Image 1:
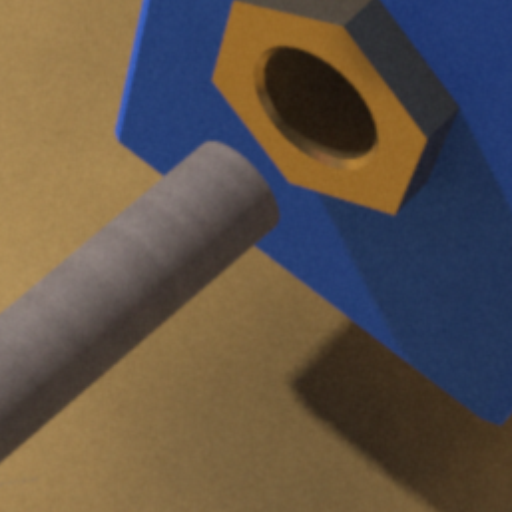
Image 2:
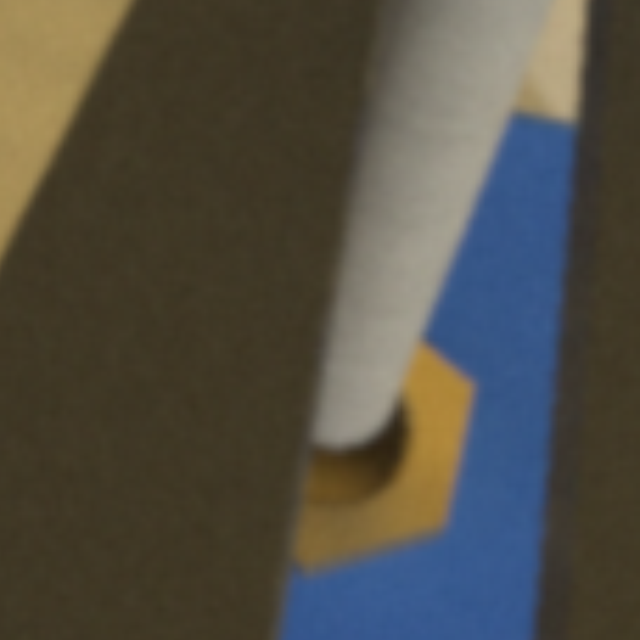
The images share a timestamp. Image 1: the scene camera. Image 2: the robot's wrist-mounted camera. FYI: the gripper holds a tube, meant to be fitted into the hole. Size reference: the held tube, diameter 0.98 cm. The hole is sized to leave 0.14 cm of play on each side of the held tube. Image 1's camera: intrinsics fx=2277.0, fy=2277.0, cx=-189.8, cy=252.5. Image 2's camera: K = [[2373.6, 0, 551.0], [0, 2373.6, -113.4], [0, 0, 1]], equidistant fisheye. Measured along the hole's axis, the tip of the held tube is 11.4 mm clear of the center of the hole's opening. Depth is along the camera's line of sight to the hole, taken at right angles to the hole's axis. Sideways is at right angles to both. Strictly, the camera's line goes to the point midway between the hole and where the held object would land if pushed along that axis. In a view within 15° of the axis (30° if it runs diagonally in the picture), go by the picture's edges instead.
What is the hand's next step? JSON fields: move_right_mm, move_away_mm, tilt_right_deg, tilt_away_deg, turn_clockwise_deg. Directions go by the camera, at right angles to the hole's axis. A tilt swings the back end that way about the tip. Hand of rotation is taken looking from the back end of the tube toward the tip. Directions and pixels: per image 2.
{"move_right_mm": 0.3, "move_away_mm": 0.0, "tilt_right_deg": -5, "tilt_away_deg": -4, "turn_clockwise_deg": 0}

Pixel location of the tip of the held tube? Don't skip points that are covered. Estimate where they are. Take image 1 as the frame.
[238, 185]

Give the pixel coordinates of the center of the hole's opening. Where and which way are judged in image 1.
[314, 108]

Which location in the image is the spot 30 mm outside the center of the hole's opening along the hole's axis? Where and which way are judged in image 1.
[100, 313]

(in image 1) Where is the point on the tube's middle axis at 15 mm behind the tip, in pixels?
[118, 287]

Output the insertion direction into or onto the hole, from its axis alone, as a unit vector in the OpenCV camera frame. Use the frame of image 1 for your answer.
[0.70, -0.61, 0.37]

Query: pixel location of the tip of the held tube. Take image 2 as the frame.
[334, 388]

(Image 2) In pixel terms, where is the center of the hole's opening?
[335, 427]

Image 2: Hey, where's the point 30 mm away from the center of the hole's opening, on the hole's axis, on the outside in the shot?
[343, 314]

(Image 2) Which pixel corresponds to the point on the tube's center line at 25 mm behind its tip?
[374, 266]

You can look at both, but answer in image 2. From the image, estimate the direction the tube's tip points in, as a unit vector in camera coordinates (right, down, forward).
[-0.19, 0.53, 0.82]

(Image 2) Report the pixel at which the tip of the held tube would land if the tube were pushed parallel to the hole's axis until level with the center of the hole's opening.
[331, 427]

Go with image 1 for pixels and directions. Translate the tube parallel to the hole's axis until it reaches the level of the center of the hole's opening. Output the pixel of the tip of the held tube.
[317, 110]
